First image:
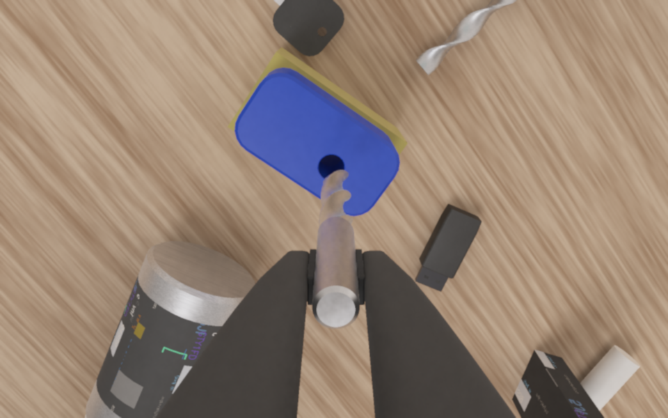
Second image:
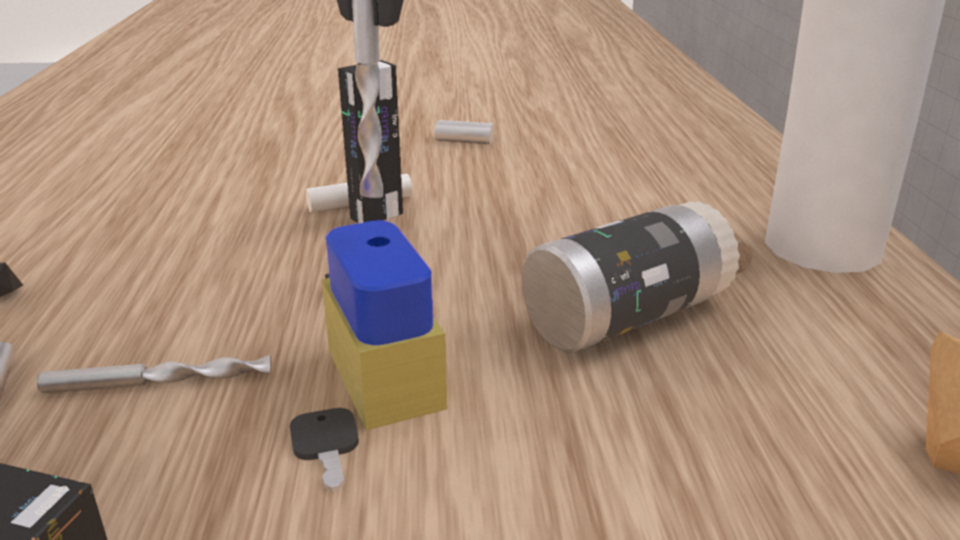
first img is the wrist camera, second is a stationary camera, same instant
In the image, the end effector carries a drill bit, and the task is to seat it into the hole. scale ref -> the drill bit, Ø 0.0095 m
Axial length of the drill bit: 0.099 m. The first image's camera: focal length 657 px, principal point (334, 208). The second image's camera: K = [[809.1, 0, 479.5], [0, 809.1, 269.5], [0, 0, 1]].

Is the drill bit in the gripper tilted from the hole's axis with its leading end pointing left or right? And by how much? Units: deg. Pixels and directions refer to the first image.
Right, 1°
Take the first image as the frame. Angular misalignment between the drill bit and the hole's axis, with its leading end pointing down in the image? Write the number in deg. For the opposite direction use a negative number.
-1
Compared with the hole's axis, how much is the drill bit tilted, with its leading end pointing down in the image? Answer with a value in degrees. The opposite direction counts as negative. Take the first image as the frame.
-1
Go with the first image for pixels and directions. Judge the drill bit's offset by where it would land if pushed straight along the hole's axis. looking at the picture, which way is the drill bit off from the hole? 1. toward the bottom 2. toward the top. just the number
2
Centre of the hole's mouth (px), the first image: (331, 167)
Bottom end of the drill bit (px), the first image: (335, 178)
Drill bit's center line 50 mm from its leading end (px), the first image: (335, 227)
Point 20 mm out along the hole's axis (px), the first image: (332, 180)
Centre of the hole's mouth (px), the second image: (378, 241)
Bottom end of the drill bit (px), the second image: (371, 195)
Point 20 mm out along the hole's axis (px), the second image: (375, 197)
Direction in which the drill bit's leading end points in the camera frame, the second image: [-0.03, 0.88, 0.47]
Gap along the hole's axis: 21.2 mm
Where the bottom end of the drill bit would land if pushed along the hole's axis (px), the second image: (374, 241)
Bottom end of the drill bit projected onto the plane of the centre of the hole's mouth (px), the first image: (334, 164)
